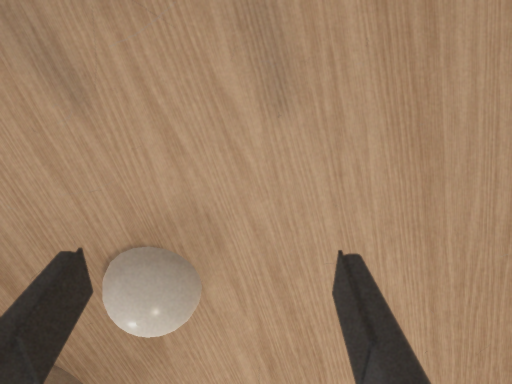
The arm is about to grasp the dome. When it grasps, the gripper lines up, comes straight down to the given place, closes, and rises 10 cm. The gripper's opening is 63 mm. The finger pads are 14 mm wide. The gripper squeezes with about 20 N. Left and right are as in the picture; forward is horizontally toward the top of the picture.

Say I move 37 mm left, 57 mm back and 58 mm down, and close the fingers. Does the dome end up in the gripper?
Yes
